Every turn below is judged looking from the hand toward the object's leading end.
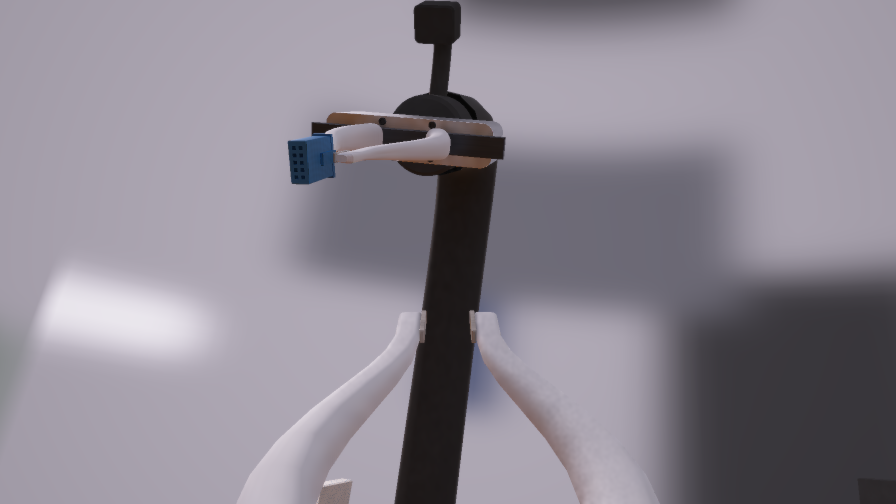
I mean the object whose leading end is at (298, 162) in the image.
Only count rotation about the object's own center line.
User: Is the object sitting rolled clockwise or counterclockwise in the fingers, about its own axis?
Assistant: Clockwise
